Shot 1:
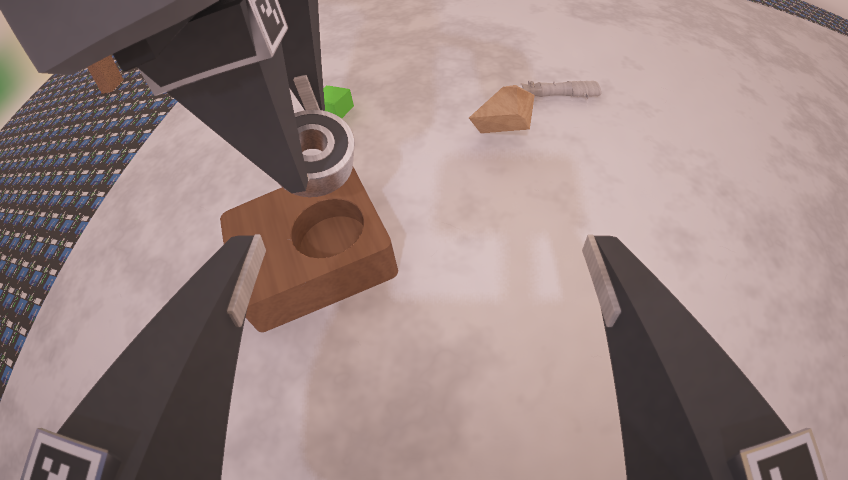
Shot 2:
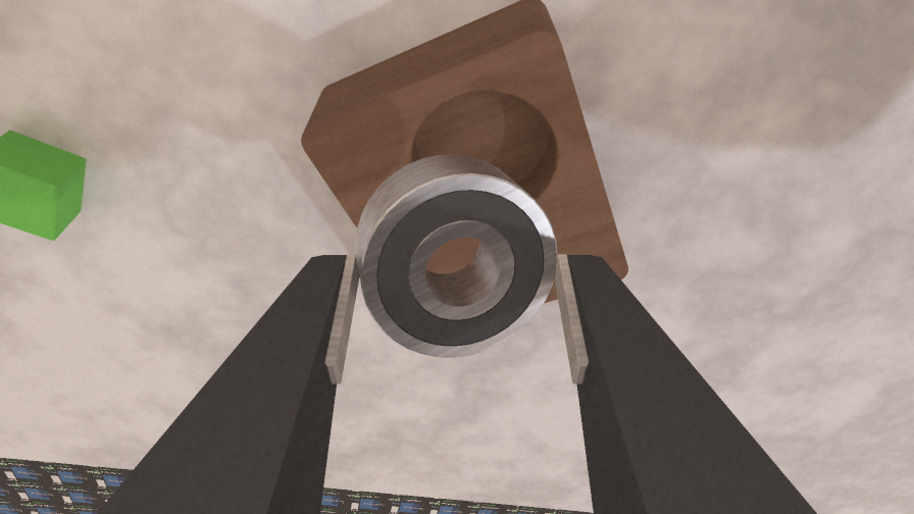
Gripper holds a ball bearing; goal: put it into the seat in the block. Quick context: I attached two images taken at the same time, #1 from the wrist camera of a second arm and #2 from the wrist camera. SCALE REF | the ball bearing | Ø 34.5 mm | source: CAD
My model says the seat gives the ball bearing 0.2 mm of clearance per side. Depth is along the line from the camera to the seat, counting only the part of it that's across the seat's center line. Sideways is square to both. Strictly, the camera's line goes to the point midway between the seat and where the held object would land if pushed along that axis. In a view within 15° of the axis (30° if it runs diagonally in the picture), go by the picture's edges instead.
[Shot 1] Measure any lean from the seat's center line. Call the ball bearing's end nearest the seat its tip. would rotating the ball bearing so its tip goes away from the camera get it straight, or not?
no
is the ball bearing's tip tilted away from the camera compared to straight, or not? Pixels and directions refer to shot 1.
yes
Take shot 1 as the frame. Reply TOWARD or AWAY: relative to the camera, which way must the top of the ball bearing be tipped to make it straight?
AWAY
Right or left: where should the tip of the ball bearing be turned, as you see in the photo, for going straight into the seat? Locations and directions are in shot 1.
right
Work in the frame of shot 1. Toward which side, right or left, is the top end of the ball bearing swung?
right
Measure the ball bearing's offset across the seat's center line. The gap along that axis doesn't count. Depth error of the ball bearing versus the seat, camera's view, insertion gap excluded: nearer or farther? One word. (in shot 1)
farther
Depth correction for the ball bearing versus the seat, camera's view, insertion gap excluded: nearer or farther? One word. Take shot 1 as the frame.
nearer
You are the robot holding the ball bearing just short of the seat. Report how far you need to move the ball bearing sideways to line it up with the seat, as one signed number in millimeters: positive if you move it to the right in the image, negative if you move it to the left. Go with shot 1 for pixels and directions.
-4.4 mm
